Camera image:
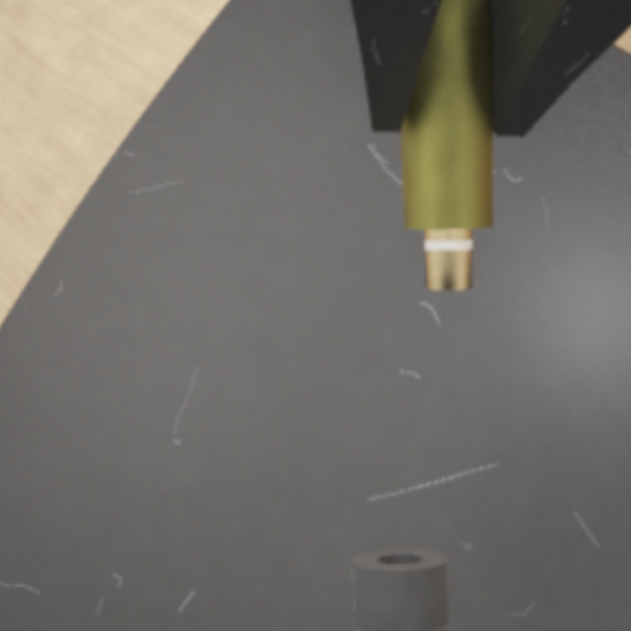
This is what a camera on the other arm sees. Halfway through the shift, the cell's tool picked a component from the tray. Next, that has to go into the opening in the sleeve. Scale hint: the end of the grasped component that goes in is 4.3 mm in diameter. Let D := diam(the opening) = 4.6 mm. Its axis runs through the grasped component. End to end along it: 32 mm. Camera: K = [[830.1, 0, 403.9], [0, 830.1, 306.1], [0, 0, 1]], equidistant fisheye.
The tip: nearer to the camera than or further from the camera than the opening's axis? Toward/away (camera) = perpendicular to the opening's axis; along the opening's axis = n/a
nearer

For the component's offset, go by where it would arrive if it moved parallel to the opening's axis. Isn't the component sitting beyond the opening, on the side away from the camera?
No

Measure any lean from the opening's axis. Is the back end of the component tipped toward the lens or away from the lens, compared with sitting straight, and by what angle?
Toward the lens, 11.2°

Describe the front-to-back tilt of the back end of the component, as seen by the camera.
Leaning toward the camera

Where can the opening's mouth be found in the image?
(400,559)

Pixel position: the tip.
(449,287)

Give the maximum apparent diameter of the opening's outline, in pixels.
46 px

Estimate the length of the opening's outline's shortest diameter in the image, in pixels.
10 px

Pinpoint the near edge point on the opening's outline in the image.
(399,564)

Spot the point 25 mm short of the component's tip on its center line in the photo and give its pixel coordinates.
(444,16)

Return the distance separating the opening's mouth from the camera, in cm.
8.5 cm

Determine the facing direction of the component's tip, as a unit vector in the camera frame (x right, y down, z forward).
[0.02, 0.99, 0.12]

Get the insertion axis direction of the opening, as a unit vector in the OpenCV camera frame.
[0.03, 1.00, -0.07]

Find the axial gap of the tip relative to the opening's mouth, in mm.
27 mm

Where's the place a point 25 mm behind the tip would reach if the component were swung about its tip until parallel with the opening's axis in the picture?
(439,31)

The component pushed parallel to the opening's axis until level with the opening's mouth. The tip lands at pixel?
(456,575)
